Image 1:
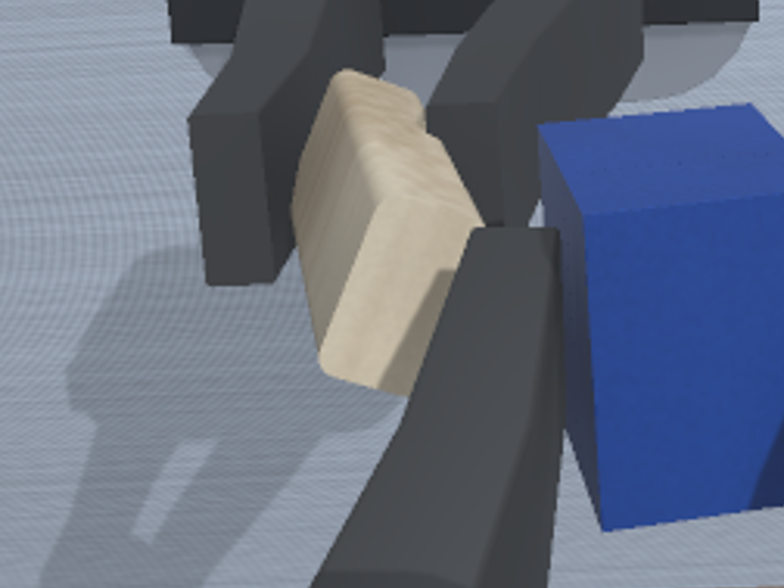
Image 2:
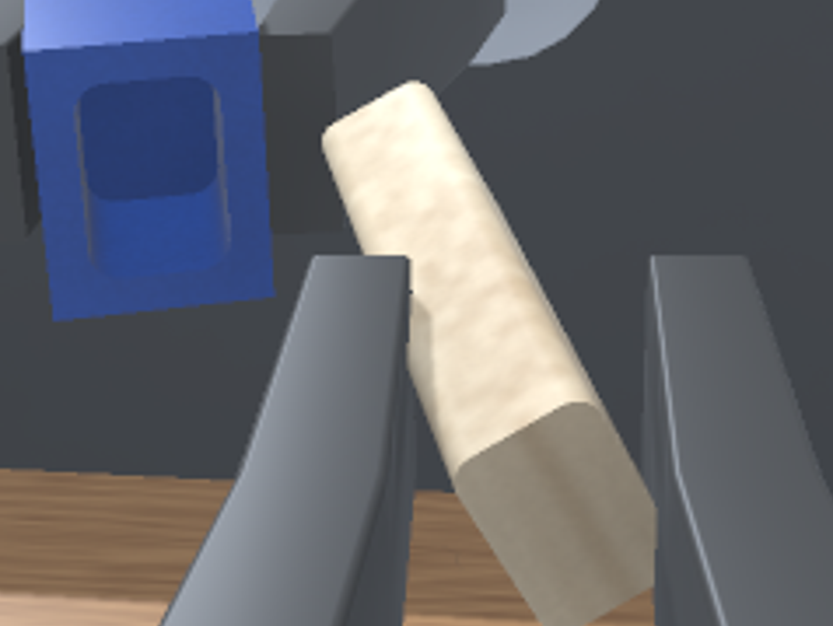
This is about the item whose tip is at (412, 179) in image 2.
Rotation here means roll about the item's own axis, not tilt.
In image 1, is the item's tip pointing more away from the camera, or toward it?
Toward
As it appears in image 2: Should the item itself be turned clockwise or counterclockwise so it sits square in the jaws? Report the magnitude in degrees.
Clockwise, 26°
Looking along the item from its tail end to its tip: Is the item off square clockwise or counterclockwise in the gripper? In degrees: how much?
Counterclockwise, 26°
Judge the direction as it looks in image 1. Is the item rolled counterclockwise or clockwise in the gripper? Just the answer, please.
Clockwise
